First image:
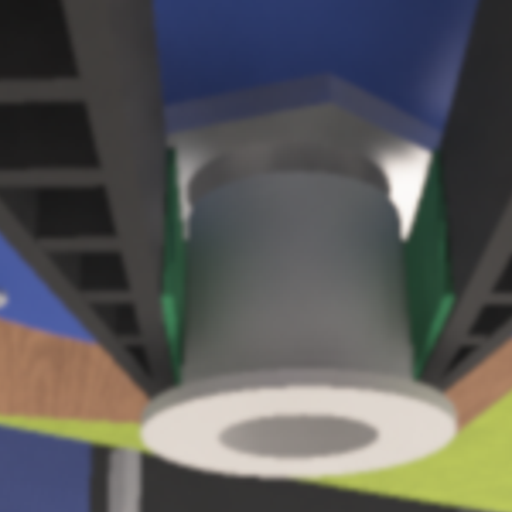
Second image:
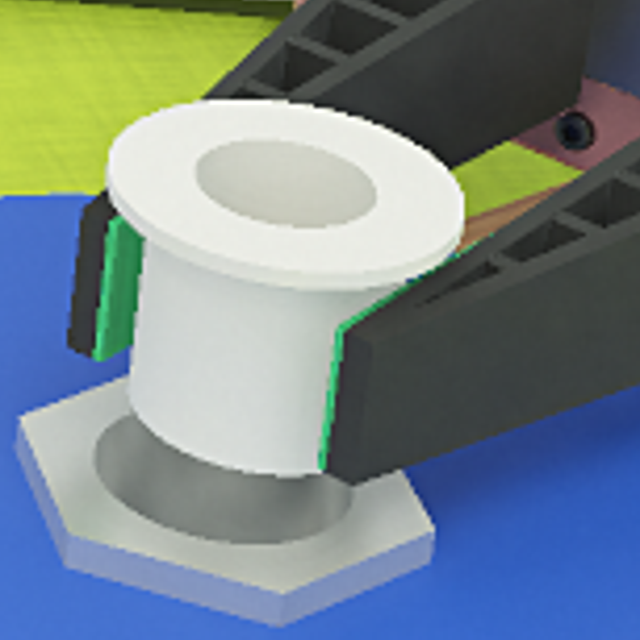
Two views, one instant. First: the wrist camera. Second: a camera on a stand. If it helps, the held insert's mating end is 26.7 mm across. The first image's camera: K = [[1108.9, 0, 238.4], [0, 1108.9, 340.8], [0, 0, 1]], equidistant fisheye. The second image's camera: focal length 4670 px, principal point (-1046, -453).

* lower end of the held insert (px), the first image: (294, 225)
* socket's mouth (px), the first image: (289, 195)
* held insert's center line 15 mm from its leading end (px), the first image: (296, 338)
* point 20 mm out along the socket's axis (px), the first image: (292, 339)
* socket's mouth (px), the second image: (222, 472)
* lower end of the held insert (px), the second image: (256, 405)
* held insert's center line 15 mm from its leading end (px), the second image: (272, 283)
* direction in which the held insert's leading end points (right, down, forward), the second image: [0.00, 0.93, 0.38]
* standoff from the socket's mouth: 6.7 mm
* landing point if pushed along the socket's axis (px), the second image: (249, 458)
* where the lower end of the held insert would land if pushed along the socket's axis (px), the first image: (293, 178)

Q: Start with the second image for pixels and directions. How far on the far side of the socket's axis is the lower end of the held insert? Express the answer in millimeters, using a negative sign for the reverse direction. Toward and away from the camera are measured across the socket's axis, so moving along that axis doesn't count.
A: 3.7

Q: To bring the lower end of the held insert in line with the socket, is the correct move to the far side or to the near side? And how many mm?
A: 3.7 mm to the near side

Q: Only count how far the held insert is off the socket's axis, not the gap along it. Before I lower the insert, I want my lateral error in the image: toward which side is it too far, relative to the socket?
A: The right.

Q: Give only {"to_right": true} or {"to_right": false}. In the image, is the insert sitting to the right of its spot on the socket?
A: {"to_right": true}
